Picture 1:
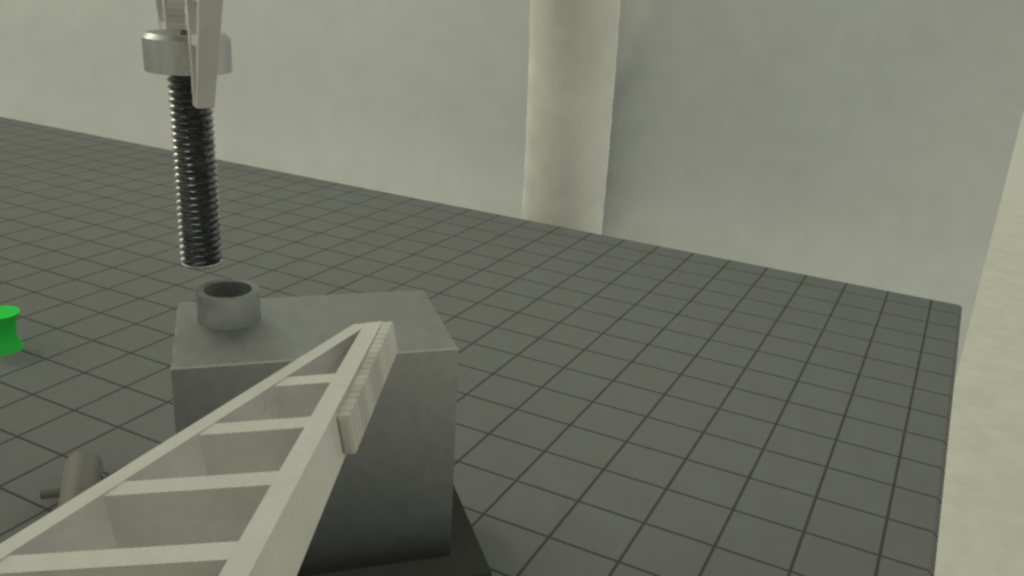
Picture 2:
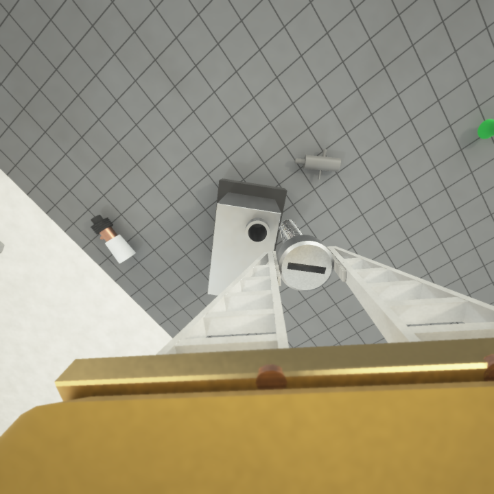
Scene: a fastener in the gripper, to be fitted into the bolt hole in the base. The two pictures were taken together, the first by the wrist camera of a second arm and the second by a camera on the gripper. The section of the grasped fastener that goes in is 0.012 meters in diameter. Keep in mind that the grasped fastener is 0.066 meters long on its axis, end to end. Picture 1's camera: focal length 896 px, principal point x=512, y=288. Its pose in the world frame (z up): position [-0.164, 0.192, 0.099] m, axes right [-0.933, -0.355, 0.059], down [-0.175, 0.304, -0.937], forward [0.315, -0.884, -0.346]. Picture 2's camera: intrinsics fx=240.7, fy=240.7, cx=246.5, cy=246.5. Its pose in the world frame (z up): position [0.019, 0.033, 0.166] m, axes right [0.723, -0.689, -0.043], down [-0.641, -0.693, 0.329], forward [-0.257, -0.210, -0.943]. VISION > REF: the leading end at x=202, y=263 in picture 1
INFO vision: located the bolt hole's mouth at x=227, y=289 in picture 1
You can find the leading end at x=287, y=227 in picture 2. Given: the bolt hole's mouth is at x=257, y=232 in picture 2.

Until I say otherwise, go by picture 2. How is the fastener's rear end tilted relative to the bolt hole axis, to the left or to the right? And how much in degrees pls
0.0 deg
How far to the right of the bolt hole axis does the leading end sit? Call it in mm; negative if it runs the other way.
20.6
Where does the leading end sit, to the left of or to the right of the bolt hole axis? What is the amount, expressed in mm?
Right, 20.6 mm
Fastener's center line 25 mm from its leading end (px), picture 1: x=196, y=180
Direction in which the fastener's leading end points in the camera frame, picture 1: [-0.06, 0.94, 0.35]
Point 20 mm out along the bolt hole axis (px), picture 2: x=257, y=241
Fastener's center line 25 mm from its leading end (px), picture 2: x=293, y=238
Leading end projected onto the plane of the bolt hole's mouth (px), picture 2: x=287, y=227
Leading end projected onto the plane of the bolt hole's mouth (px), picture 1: x=202, y=267
